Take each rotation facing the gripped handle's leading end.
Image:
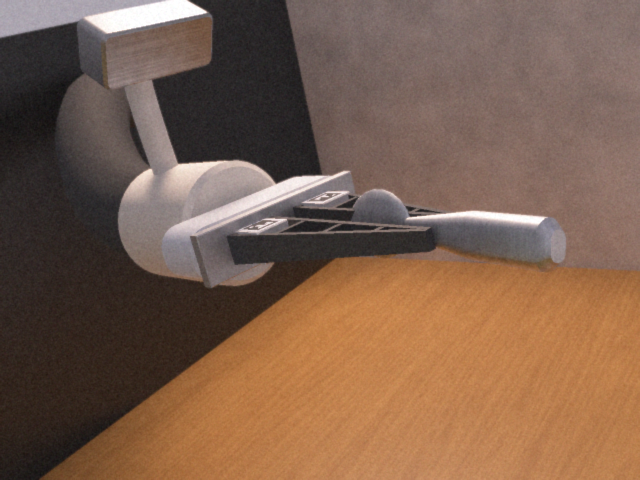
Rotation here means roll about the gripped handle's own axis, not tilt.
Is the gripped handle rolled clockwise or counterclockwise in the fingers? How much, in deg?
clockwise, 15°
